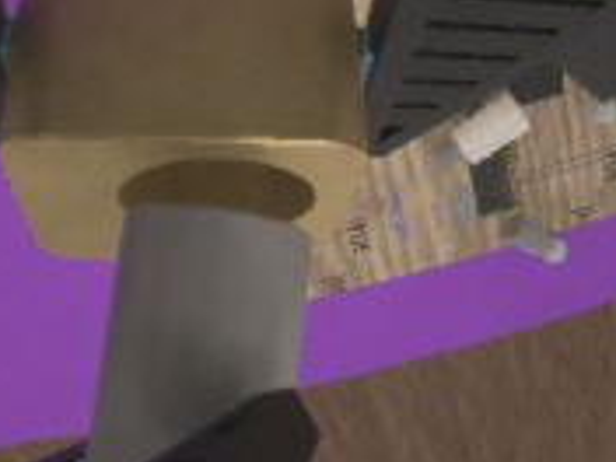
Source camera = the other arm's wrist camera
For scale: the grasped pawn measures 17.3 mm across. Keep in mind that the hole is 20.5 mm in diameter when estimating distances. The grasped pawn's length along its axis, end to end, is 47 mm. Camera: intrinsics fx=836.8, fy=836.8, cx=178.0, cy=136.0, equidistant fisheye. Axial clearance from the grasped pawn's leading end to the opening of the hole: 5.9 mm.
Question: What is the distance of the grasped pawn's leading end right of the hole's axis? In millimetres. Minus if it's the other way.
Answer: 0
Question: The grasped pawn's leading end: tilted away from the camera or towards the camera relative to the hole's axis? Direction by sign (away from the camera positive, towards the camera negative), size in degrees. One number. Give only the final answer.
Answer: -9
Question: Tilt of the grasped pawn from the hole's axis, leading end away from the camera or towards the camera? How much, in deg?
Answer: towards, 9°
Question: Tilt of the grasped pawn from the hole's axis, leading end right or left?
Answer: right
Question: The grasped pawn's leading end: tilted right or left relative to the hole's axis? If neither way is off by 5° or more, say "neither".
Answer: right
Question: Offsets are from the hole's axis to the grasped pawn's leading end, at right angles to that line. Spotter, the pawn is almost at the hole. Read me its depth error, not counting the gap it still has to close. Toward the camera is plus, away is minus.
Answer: +9 mm
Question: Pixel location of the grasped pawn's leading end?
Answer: (218, 225)
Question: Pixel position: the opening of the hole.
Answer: (216, 200)
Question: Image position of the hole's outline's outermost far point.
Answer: (216, 234)
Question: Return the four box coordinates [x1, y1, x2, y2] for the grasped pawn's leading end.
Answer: [130, 202, 308, 244]
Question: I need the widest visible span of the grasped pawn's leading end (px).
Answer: 180 px
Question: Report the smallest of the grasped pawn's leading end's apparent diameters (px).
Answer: 35 px
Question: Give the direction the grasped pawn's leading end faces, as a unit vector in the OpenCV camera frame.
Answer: [0.14, -0.95, 0.29]
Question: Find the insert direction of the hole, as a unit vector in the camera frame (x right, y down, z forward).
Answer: [0.03, -0.89, 0.45]
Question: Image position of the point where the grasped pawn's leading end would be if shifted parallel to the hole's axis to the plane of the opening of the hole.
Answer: (219, 166)
